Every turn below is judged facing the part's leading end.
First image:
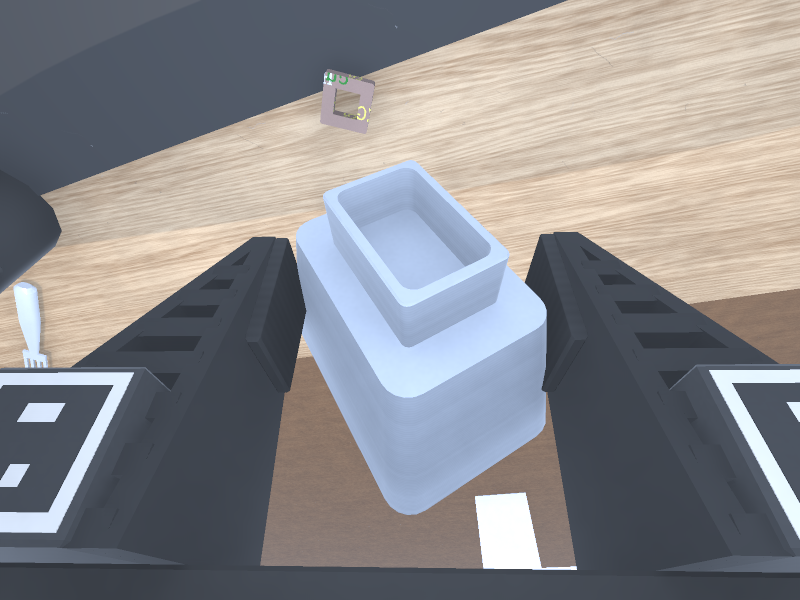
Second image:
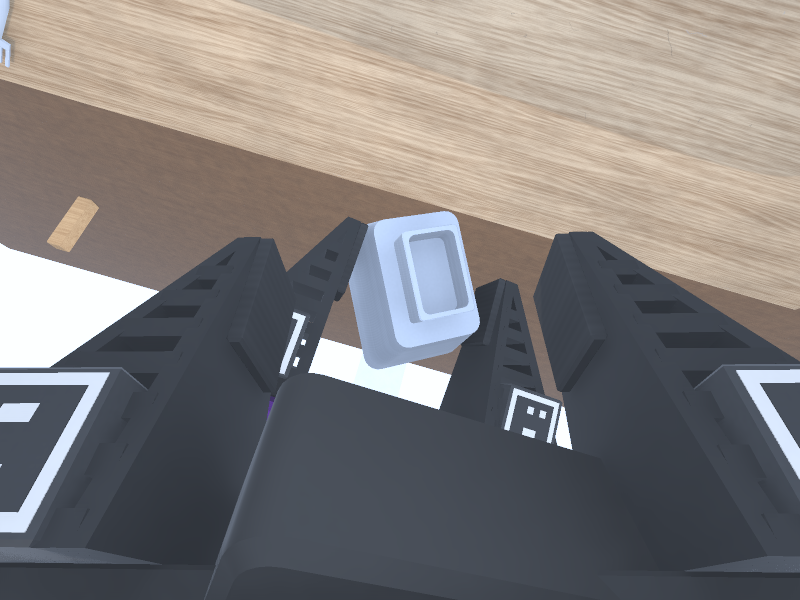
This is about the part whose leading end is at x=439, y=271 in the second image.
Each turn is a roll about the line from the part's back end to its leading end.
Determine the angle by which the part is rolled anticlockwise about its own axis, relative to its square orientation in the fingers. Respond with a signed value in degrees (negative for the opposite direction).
31
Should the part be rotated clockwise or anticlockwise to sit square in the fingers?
Clockwise
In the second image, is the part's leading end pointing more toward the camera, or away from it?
Toward
